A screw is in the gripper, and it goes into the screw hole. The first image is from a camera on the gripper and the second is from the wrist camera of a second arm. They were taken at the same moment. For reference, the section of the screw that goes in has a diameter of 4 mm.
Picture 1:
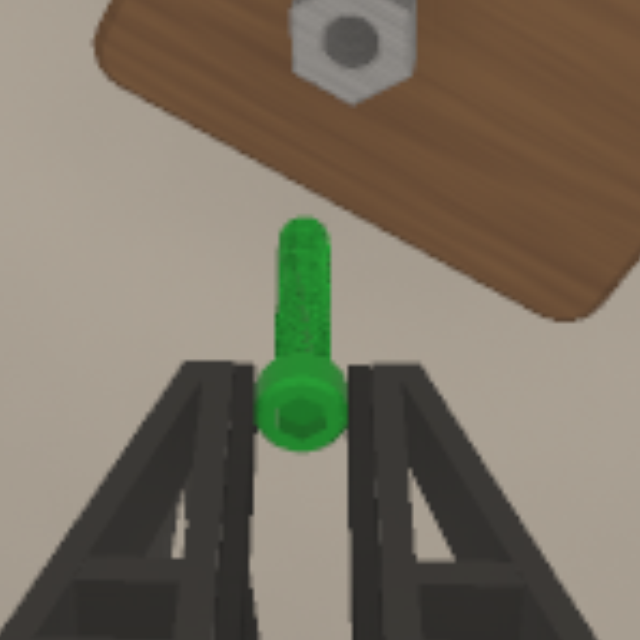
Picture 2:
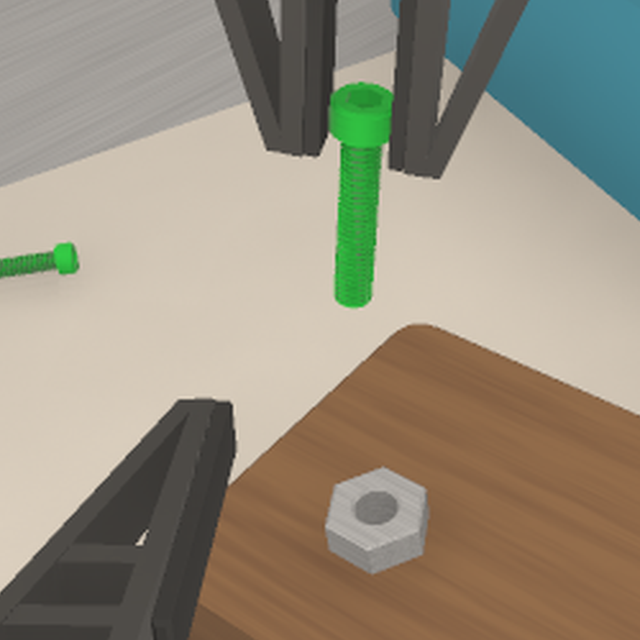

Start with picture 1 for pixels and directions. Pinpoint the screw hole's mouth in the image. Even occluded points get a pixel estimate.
[350, 44]

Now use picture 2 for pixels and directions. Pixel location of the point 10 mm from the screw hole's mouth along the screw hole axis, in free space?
[366, 449]

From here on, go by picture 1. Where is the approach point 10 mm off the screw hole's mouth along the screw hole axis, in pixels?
[334, 91]

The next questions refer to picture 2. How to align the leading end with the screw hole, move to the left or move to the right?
left

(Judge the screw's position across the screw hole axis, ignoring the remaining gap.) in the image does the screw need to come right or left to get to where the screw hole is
left

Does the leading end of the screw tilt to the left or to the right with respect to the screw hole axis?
left

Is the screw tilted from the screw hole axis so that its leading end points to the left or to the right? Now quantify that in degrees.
left, 9.1 degrees

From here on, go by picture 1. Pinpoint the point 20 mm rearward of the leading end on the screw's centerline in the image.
[301, 388]

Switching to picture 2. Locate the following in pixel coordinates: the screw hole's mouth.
[375, 505]

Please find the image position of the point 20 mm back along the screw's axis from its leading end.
[362, 130]

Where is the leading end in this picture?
[352, 296]

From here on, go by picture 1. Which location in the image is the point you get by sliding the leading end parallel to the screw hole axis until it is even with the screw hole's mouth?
[363, 52]

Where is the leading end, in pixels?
[304, 237]

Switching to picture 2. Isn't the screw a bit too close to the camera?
Yes

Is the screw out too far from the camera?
No

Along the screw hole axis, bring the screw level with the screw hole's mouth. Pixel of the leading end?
[385, 511]

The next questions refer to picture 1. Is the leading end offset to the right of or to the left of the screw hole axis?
right

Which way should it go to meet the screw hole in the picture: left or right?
Left
